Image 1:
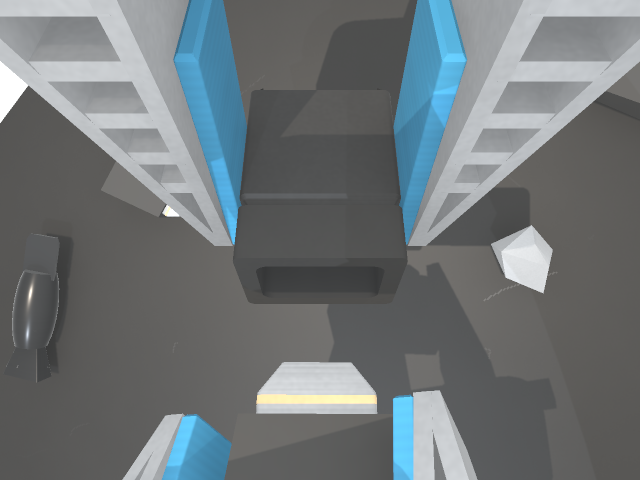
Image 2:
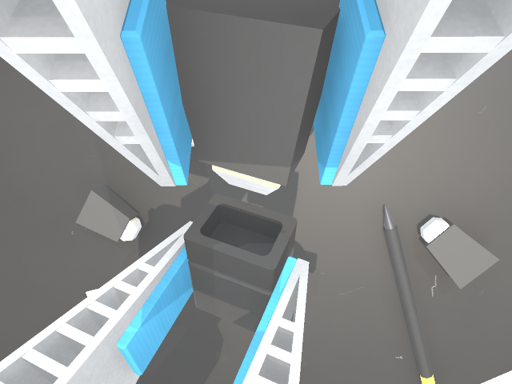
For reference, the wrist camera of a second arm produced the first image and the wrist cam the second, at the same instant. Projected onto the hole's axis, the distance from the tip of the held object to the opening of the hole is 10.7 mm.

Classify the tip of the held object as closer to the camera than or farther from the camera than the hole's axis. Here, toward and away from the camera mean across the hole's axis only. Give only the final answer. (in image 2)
Farther
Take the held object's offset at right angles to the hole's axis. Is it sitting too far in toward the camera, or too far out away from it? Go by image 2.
Too far out away from it
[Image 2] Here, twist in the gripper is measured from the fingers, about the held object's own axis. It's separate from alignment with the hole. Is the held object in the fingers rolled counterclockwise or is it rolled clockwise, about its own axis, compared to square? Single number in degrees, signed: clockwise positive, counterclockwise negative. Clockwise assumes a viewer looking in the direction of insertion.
23
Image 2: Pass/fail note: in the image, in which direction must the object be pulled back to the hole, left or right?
Left
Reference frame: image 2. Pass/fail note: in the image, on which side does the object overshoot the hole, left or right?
Right
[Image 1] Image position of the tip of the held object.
(317, 367)
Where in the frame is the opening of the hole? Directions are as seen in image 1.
(320, 283)
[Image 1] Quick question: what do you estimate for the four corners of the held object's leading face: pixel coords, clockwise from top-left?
(282, 362), (351, 362), (349, 371), (285, 371)
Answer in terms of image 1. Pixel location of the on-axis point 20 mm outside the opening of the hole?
(320, 436)
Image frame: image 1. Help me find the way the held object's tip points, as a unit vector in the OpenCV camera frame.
[0.00, -0.87, 0.50]
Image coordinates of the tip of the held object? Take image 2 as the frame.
(252, 181)
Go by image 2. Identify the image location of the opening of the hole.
(241, 227)
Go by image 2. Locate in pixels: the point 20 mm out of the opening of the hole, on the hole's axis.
(240, 160)
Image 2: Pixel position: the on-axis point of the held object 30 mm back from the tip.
(254, 48)
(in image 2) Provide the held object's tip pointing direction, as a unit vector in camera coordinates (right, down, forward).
[-0.02, 0.75, 0.67]
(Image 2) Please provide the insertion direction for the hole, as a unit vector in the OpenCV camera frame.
[-0.02, 0.75, 0.66]
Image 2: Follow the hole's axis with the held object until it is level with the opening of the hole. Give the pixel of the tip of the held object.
(251, 214)
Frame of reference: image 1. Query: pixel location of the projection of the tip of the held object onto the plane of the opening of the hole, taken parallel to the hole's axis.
(317, 296)
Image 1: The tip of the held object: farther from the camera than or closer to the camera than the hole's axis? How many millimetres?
Farther, 5 mm
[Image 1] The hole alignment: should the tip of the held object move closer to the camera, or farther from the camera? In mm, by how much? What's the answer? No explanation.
Closer, 5 mm
